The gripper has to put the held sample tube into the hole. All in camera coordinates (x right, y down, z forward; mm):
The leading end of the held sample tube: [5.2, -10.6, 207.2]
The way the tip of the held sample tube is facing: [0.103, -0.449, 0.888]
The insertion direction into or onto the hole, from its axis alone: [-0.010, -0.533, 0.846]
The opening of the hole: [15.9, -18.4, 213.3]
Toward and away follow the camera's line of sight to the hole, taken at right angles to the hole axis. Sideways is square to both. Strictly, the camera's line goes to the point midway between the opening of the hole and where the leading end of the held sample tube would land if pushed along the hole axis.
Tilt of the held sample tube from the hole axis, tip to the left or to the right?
right
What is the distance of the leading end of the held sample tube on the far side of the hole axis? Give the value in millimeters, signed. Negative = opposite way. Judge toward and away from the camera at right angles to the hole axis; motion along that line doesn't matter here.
+2
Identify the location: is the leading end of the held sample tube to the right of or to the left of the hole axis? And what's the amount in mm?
11 mm left
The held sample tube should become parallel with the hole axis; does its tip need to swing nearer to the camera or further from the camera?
nearer
